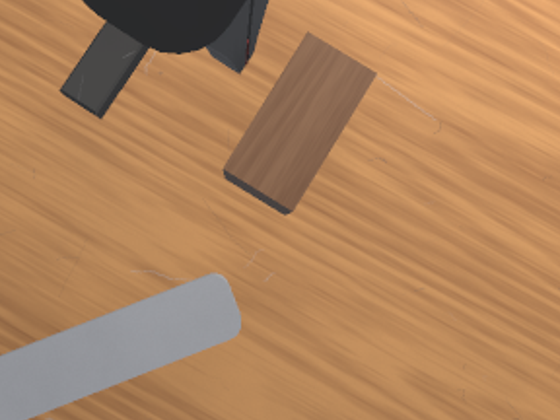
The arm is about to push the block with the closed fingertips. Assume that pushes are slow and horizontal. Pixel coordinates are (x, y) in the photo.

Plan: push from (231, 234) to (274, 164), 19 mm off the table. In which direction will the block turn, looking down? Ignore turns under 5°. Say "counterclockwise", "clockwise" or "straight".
straight
